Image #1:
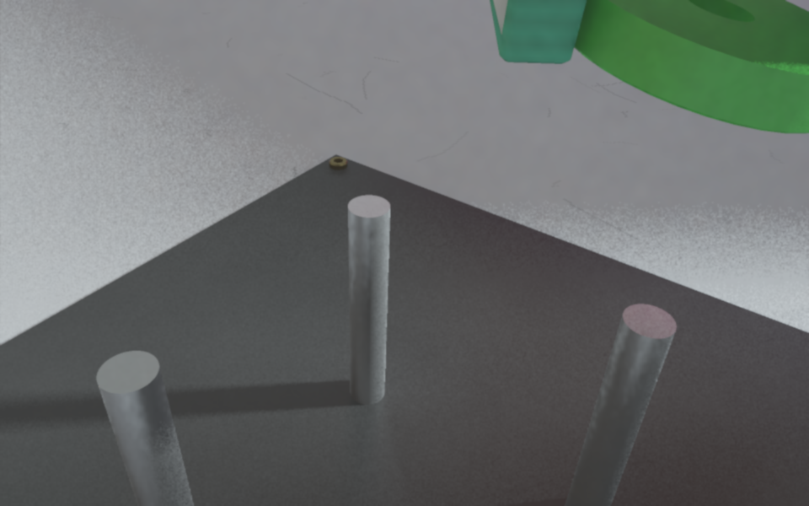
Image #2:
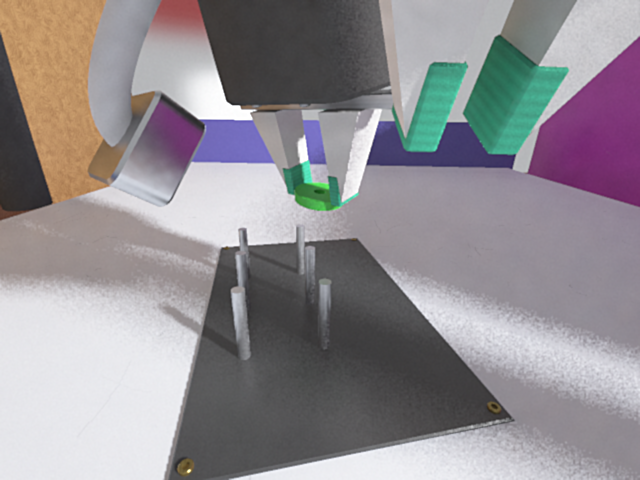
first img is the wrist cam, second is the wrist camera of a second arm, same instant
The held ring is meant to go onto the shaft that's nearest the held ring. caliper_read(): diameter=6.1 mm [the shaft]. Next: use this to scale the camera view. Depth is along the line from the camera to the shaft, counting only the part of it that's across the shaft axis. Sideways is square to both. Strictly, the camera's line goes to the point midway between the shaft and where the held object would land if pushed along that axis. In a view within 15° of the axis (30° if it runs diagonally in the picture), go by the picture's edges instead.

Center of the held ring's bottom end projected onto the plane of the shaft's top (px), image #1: (627, 279)
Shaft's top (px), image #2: (310, 248)
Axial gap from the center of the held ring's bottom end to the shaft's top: 2.83 cm
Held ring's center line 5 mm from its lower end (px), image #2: (319, 192)
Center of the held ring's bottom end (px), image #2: (318, 200)
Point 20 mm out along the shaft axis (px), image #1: (700, 169)
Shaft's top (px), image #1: (649, 320)
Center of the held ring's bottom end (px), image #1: (693, 59)
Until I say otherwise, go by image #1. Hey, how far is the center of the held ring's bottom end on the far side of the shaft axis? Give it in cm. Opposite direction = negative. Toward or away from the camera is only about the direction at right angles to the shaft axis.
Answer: 0.68
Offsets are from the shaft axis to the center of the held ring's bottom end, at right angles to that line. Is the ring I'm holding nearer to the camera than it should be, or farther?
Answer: It's farther than it should be.
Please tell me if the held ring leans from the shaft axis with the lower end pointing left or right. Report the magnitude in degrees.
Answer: 11 degrees left
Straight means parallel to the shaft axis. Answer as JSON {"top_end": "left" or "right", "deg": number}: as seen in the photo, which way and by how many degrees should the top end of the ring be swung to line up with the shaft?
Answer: {"top_end": "left", "deg": 11}
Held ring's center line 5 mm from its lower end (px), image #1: (717, 10)
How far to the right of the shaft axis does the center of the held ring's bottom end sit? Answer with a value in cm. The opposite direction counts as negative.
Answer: -0.38
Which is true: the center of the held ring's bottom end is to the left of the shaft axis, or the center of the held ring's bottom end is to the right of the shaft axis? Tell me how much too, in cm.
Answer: 0.38 cm left
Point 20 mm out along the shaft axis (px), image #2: (310, 216)
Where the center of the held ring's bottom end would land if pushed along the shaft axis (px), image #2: (318, 244)
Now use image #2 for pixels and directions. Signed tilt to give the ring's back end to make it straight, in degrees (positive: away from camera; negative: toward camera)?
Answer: +10°
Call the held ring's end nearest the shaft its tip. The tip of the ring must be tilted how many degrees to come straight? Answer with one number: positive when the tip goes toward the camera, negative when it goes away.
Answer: +10°
